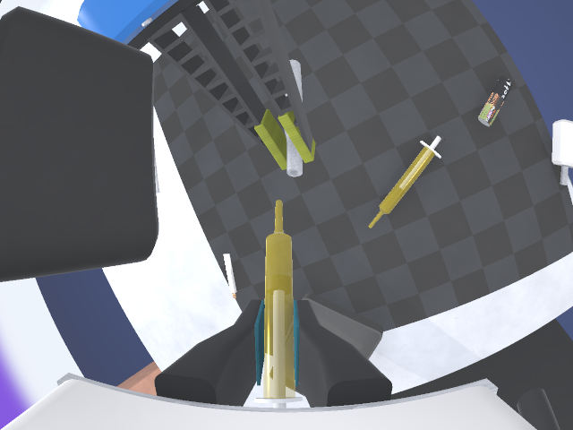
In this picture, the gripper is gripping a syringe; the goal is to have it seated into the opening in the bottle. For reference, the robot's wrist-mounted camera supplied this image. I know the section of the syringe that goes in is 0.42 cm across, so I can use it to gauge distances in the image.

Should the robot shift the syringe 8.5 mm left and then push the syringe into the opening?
No. That move goes the wrong way. Tilt the syringe's back end 11° to the far side, pivoting on its tip. Move the syringe 8.5 mm right. Then push it straight in.
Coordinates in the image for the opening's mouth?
(294, 172)
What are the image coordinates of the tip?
(278, 201)
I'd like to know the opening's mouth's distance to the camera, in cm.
15.7 cm
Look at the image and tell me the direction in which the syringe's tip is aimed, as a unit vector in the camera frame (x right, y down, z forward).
[-0.01, -0.82, 0.57]
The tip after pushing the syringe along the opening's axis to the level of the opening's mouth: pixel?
(279, 172)
